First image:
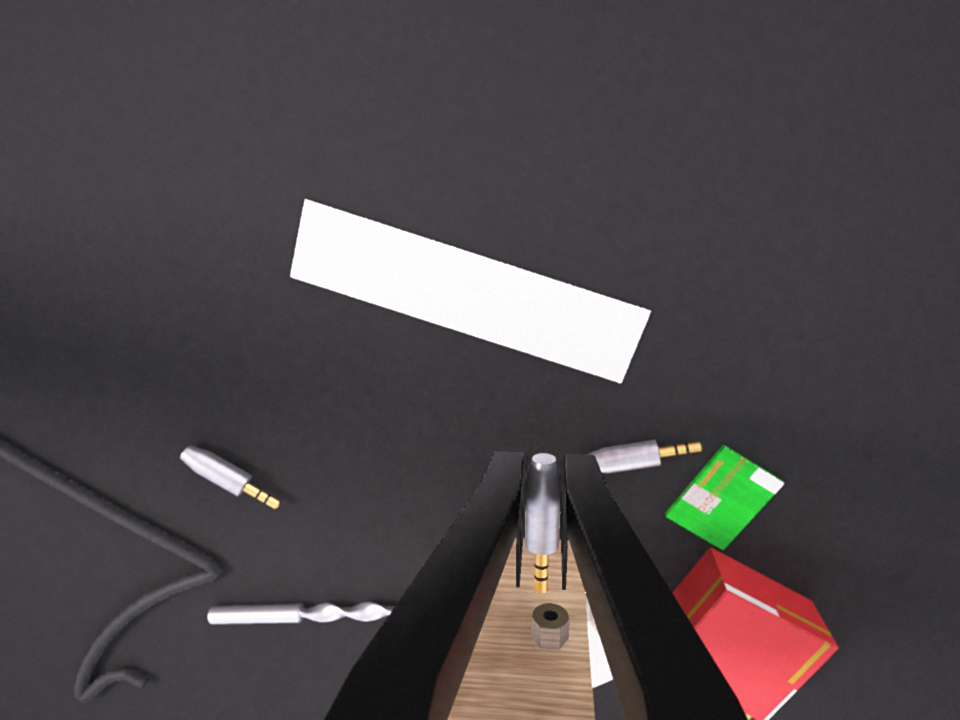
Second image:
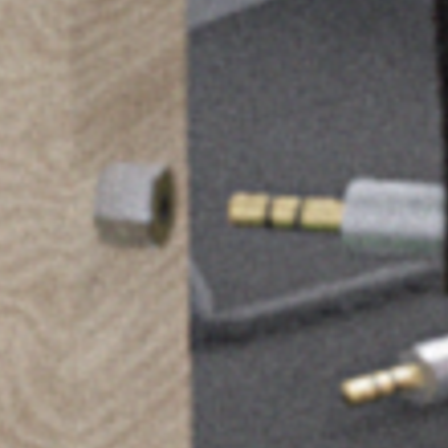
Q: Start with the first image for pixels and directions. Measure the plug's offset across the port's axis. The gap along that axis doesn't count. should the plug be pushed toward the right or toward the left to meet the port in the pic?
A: toward the right

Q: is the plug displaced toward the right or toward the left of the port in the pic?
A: toward the left
